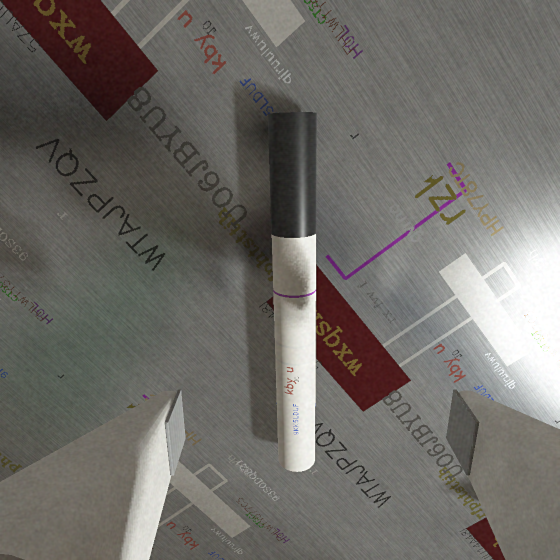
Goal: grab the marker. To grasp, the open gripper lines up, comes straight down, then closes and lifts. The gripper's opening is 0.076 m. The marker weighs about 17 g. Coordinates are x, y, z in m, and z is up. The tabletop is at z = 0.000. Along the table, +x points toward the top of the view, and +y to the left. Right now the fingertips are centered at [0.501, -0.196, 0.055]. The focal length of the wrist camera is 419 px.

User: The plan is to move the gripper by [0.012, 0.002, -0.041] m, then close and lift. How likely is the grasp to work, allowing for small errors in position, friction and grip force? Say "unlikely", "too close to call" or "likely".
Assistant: unlikely

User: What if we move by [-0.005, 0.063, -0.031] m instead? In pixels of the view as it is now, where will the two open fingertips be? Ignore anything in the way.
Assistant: [29, 371] and [240, 370]
